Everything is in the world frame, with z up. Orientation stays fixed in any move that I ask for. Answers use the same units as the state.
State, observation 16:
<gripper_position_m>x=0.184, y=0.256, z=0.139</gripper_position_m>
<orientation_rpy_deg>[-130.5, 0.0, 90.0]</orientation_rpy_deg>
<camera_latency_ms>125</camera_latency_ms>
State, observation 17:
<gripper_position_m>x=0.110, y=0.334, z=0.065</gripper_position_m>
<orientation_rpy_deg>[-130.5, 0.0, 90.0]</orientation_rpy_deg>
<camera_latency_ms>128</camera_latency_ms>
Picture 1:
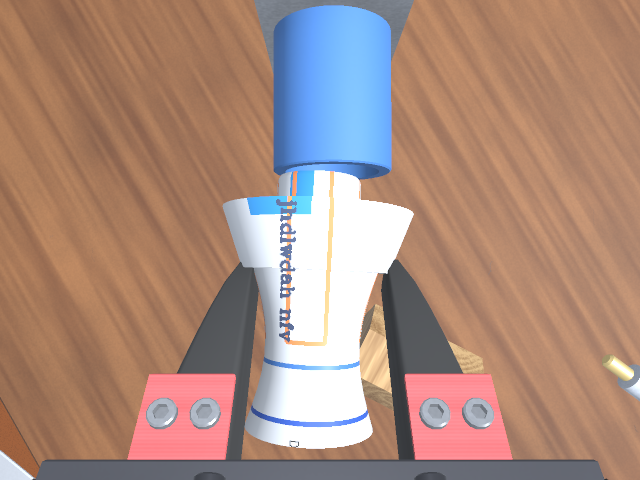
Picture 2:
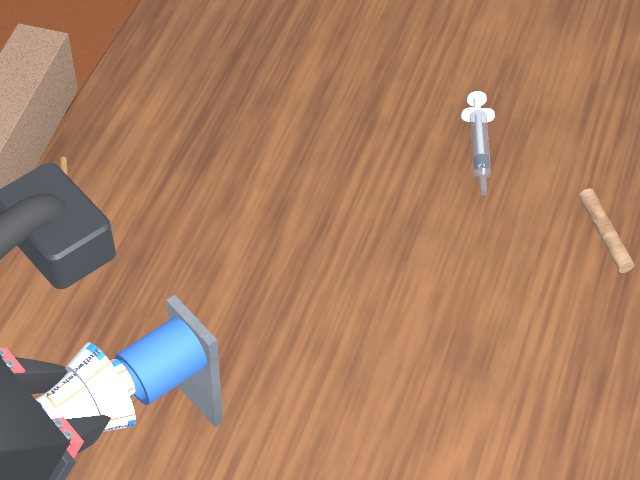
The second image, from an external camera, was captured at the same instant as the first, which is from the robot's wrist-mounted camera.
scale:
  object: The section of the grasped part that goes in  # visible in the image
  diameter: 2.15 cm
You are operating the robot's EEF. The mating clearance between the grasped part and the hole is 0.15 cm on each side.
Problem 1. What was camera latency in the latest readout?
128 ms
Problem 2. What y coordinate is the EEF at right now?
0.334 m
